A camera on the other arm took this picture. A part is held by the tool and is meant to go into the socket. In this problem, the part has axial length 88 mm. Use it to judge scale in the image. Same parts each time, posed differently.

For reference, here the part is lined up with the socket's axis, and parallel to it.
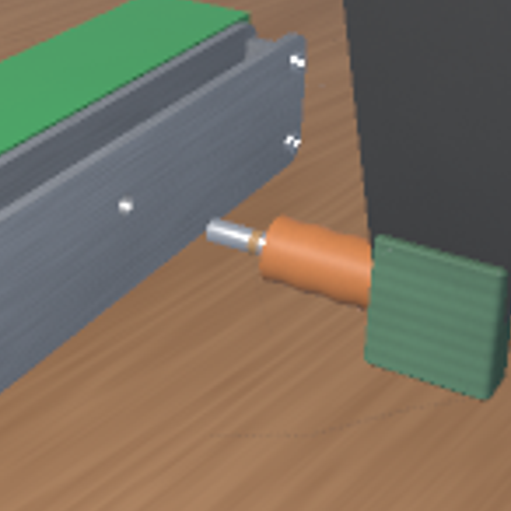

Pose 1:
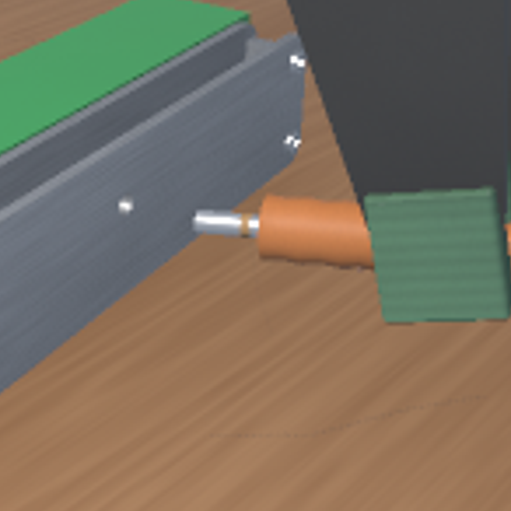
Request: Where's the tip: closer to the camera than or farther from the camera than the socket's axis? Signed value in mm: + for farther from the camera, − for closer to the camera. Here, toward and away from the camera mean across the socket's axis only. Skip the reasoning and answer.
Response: 1.2
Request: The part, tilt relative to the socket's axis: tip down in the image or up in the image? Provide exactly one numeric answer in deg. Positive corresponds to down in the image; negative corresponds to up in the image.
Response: 11
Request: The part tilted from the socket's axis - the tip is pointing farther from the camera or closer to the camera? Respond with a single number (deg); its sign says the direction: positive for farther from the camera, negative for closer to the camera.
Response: -9
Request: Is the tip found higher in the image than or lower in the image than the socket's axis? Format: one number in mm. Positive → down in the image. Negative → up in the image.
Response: -0.6
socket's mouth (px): (126, 204)
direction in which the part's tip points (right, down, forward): [-0.96, -0.05, 0.28]
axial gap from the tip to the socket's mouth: 13.2 mm

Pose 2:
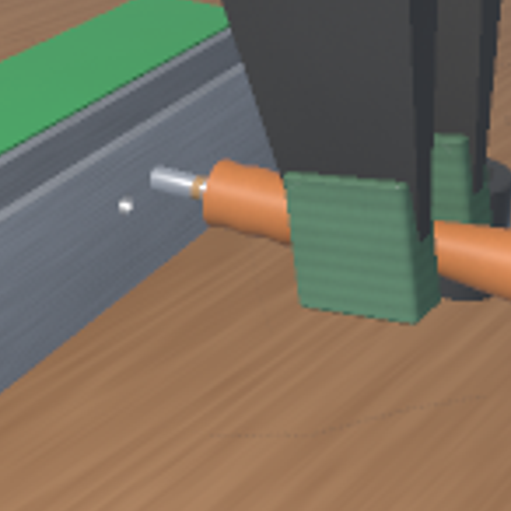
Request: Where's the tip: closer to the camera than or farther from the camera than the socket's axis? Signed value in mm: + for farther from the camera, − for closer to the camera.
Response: -7.7
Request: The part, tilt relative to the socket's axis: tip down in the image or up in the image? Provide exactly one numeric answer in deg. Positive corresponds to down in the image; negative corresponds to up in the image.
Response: 2
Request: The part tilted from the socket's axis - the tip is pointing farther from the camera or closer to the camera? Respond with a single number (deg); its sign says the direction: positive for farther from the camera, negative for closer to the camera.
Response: 1
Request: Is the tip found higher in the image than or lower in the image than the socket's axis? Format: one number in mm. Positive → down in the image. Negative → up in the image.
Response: -5.6
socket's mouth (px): (126, 204)
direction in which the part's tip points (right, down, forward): [-0.87, -0.17, 0.46]
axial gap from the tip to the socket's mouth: 8.0 mm

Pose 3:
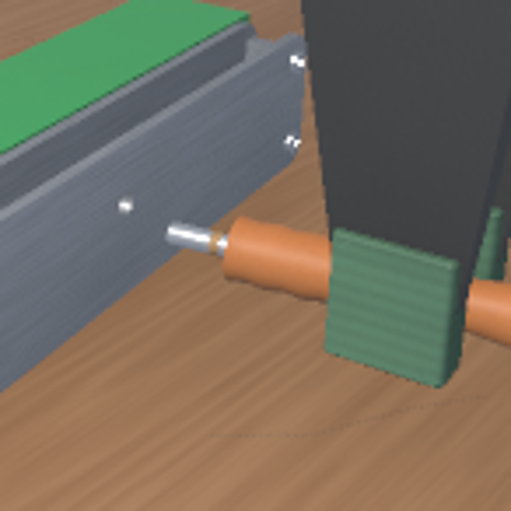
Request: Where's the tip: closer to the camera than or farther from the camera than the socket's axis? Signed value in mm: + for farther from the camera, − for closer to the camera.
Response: 1.6
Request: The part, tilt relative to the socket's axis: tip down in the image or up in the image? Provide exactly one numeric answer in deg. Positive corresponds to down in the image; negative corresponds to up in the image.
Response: 3
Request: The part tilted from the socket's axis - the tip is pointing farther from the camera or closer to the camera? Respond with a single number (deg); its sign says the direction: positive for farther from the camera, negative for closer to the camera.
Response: -5
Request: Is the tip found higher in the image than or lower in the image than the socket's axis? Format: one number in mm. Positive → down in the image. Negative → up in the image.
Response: 2.4
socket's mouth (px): (126, 204)
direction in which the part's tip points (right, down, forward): [-0.92, -0.17, 0.36]
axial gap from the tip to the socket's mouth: 8.9 mm

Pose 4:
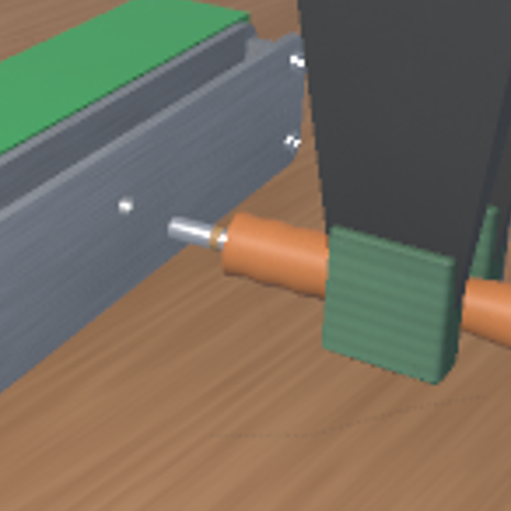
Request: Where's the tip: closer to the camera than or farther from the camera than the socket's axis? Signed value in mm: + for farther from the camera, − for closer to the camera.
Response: 3.8
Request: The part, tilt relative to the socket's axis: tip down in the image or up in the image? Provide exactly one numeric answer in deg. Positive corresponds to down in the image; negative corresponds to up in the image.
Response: 2
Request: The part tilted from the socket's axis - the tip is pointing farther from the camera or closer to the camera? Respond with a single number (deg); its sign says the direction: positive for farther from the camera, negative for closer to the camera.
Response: -3
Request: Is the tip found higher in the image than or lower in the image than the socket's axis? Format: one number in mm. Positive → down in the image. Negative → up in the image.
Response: 1.4
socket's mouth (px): (126, 204)
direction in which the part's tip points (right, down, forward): [-0.90, -0.18, 0.40]
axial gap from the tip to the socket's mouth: 7.9 mm

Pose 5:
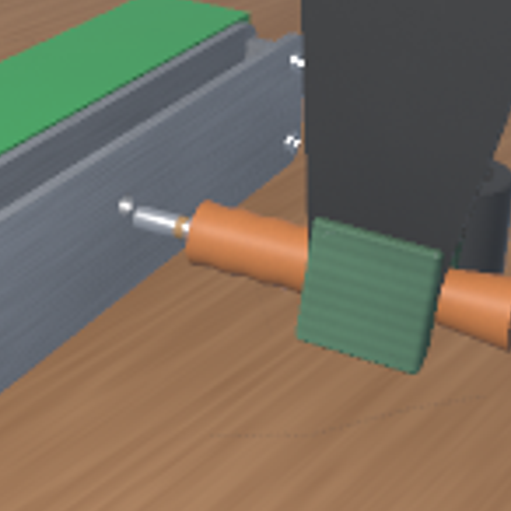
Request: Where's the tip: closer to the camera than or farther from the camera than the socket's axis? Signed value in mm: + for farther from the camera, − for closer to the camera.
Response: 0.4
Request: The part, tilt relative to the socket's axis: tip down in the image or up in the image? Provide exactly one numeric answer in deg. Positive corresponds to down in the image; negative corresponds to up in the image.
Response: 2
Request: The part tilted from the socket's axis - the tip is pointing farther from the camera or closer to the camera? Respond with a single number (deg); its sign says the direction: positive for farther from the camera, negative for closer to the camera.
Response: -3
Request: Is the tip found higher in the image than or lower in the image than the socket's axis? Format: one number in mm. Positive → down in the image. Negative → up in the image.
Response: 1.4
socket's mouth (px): (126, 204)
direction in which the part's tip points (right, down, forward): [-0.90, -0.18, 0.40]
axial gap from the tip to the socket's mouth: 2.7 mm

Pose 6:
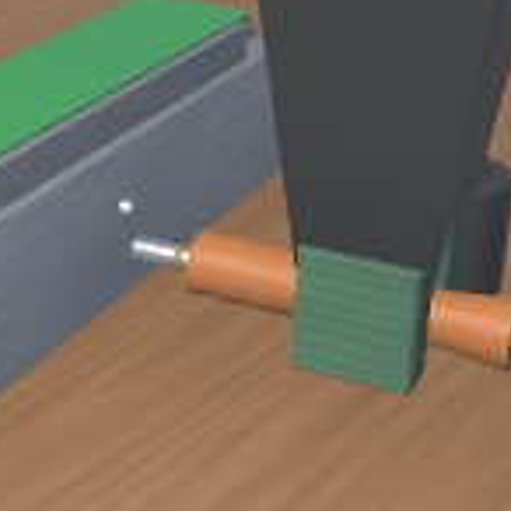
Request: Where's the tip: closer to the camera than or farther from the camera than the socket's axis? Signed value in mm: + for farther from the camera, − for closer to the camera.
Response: 3.5
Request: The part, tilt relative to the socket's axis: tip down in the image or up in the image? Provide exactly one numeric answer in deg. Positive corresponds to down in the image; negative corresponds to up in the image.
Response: 4
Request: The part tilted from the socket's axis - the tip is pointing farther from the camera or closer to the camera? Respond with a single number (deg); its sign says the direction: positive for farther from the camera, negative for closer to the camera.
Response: -5
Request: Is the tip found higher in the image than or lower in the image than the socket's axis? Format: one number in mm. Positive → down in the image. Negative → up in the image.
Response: 6.4
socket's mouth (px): (126, 204)
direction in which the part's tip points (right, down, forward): [-0.92, -0.16, 0.36]
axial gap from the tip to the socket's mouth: 2.3 mm

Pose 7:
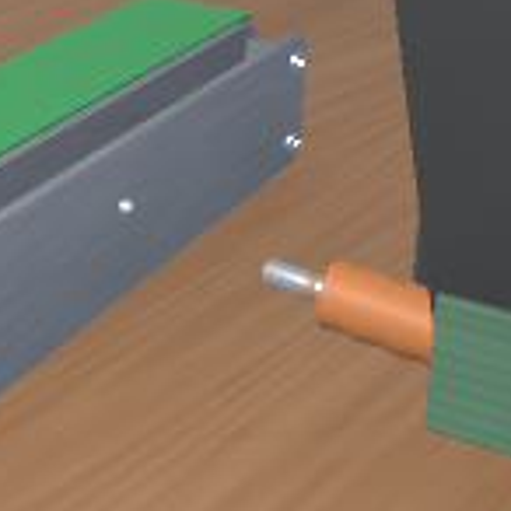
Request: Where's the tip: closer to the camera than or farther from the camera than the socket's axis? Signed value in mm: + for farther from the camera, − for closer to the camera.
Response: -4.1
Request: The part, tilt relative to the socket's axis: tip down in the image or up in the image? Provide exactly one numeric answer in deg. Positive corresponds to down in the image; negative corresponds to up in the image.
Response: -3
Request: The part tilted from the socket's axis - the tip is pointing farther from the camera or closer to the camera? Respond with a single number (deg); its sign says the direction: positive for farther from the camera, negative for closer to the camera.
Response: 5
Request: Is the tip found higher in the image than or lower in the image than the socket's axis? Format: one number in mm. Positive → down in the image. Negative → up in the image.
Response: 3.6
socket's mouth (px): (126, 204)
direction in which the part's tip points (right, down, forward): [-0.82, -0.22, 0.52]
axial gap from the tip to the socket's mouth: 29.9 mm
